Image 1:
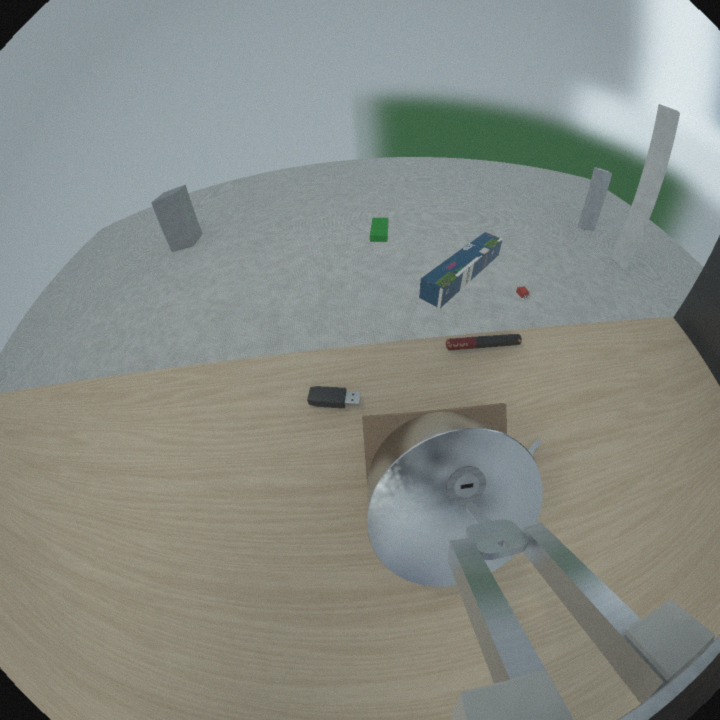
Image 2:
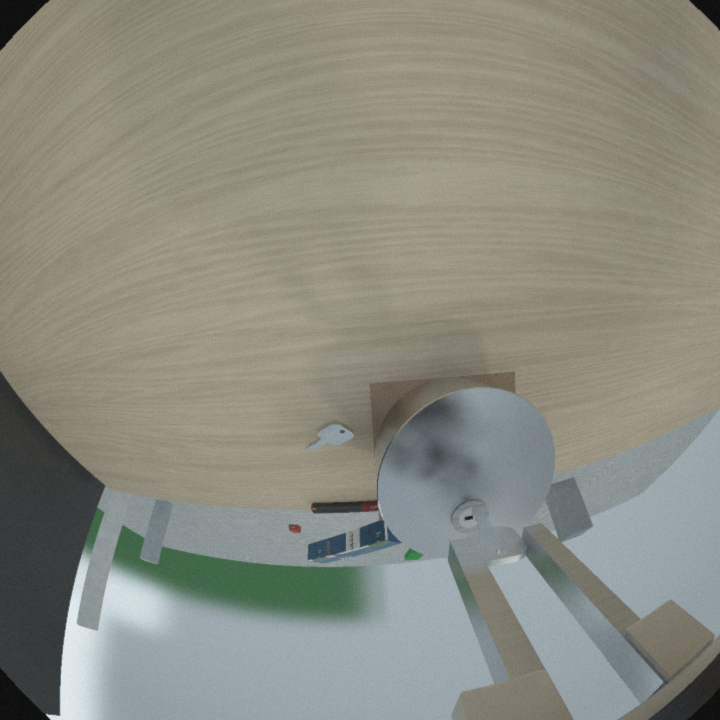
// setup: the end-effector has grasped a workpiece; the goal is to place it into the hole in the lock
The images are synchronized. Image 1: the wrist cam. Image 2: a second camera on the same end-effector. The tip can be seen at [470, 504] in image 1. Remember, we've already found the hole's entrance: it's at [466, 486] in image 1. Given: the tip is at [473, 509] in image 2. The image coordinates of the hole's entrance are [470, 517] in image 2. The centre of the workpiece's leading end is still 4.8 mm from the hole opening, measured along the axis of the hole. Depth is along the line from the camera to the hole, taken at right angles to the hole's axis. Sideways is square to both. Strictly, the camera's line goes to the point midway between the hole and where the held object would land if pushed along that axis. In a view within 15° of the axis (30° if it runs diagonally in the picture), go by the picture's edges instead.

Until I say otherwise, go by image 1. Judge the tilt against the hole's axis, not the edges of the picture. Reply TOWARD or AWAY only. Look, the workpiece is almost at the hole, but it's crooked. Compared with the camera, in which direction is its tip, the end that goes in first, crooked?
TOWARD
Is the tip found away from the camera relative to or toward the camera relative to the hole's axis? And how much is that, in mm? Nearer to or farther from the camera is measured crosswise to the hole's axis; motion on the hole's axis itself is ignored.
Away, 6.5 mm
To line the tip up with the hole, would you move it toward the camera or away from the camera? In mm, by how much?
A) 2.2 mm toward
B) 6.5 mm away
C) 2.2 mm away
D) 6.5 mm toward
D
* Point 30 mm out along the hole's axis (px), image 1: [489, 515]
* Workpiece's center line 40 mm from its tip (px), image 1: [506, 551]
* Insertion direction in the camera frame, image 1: [0.01, 0.02, 1.00]
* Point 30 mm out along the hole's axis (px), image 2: [491, 552]
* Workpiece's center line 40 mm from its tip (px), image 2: [503, 559]
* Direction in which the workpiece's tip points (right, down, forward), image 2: [0.04, -0.01, 1.00]
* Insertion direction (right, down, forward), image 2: [0.00, -0.02, 1.00]
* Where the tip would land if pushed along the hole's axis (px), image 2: [470, 504]
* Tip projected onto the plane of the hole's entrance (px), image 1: [467, 500]
